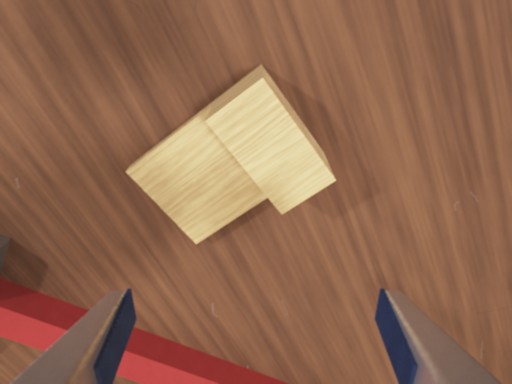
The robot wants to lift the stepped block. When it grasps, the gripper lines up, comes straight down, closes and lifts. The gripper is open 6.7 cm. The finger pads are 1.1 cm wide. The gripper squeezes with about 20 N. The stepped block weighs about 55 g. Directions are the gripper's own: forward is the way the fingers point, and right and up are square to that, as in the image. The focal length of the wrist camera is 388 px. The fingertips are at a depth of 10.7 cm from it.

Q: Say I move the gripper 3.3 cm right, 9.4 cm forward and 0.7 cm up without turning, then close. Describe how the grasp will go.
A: A finger hits the stepped block on the way in.
